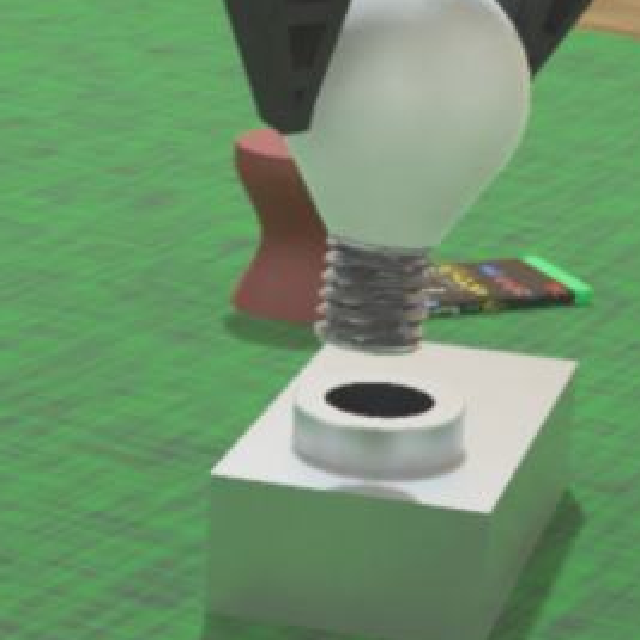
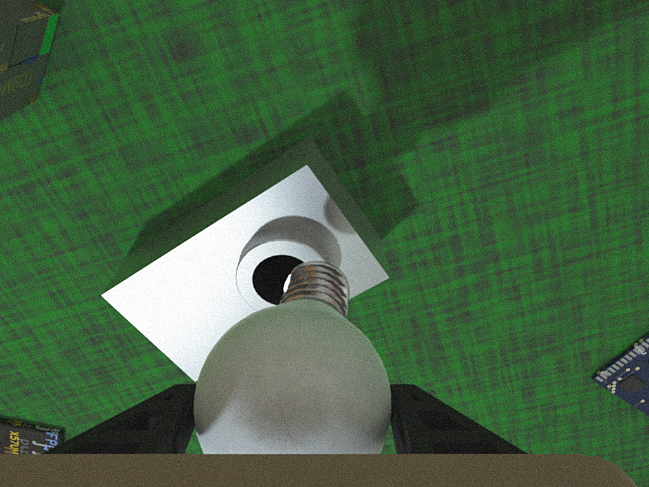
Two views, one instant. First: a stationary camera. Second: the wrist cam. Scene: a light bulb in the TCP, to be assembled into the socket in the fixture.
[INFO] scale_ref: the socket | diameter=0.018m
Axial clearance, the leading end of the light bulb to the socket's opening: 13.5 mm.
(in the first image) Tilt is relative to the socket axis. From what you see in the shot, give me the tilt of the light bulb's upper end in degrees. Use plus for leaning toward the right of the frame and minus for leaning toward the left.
4°

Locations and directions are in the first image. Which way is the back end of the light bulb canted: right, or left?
It's canted right.

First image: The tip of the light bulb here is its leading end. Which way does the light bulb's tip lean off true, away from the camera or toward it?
Toward

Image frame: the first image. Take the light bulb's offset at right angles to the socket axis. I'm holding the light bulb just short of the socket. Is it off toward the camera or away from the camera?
It's off toward the camera.

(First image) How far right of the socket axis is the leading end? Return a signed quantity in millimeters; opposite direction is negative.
-2.4
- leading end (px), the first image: (367, 342)
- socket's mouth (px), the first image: (379, 399)
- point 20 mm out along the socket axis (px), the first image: (386, 279)
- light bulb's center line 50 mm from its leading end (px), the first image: (412, 17)
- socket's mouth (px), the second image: (283, 281)
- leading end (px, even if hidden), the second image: (318, 286)
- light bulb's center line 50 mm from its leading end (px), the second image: (283, 448)
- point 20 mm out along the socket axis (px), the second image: (277, 325)
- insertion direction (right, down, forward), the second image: [0.00, -0.50, 0.87]
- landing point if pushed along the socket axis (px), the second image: (318, 259)
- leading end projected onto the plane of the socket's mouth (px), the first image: (362, 425)

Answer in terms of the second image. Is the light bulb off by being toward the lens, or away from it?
Toward the lens, 8.3 mm.

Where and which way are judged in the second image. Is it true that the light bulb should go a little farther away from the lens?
Yes
